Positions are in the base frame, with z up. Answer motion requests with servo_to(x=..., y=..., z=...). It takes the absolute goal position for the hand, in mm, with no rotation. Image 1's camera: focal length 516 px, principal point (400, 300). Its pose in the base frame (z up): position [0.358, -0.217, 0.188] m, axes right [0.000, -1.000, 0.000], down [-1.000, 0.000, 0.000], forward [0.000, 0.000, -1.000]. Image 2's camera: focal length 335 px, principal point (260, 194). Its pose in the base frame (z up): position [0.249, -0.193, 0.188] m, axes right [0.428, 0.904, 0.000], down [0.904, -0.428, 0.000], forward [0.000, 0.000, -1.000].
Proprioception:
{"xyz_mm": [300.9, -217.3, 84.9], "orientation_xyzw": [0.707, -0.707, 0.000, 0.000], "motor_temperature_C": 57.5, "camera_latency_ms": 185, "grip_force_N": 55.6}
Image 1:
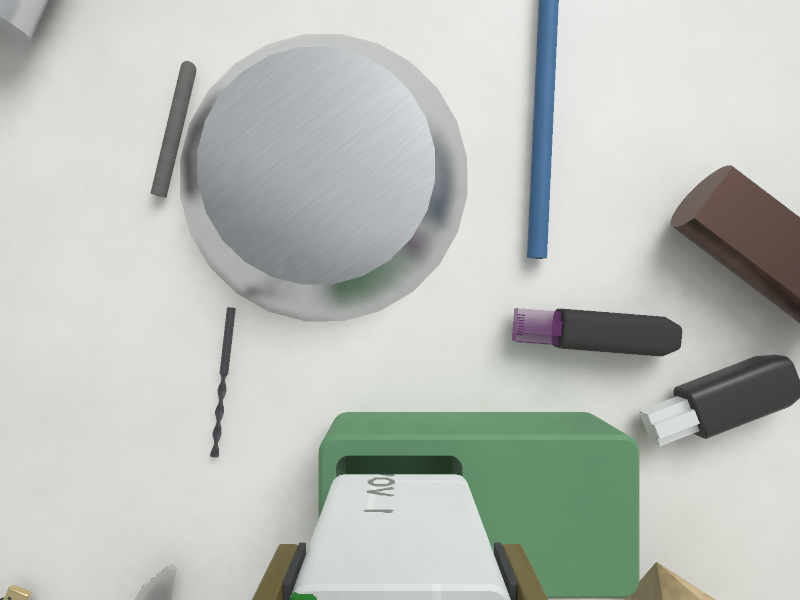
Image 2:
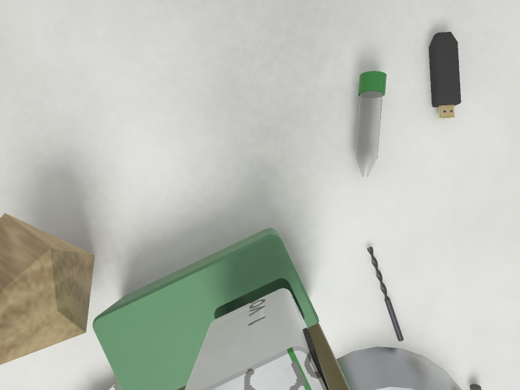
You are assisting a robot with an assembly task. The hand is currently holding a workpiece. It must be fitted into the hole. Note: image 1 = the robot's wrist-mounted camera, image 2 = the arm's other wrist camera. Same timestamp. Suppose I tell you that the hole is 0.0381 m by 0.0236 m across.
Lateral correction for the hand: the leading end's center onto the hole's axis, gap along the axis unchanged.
servo_to(x=301.0, y=-217.1, z=84.9)
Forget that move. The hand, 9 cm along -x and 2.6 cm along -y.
servo_to(x=210.9, y=-243.3, z=84.9)
